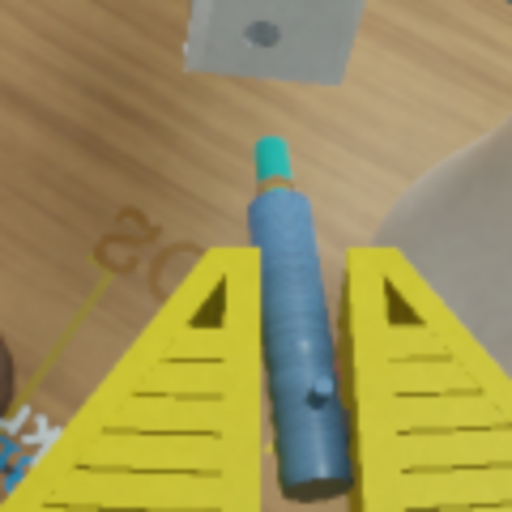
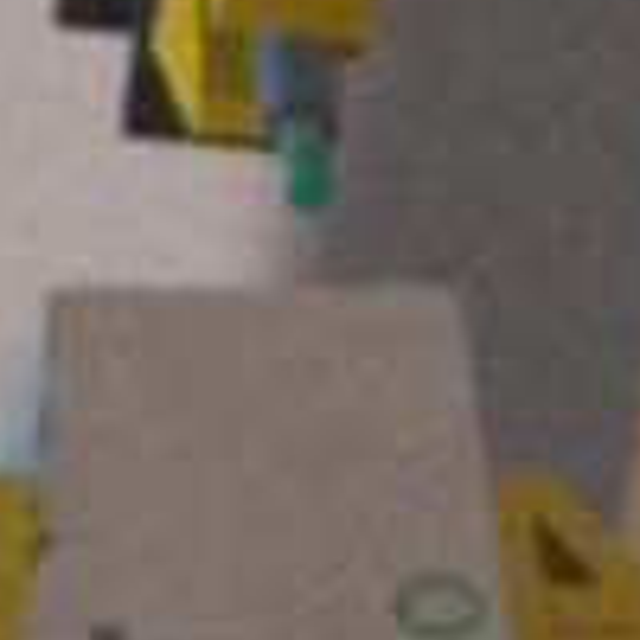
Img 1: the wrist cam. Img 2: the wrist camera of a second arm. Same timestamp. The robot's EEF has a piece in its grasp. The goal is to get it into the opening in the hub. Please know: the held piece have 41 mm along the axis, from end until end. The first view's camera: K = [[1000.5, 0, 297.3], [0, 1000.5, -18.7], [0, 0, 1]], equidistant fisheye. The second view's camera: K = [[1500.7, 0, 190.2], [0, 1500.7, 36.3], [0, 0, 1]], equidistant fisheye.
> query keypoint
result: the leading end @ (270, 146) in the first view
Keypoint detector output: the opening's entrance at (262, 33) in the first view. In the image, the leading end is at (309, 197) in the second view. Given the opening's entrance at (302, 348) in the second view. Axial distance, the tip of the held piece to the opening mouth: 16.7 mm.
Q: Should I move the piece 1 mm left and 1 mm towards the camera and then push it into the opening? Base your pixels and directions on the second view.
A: No. Tilt the piece's back end 5 degrees towards the camera, pivoting on its leading end. Then make that move, and slide it straight in.
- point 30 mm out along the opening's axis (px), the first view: (262, 235)
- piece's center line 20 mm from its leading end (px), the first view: (290, 297)
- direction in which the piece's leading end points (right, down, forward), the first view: [-0.12, -0.65, 0.75]
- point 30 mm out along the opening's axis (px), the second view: (284, 80)
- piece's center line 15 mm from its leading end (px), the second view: (296, 89)
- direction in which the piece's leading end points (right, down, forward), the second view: [0.02, 0.55, -0.83]
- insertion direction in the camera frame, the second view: [0.00, 0.63, -0.78]
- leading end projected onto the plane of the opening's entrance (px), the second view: (321, 358)
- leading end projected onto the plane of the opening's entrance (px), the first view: (269, 43)
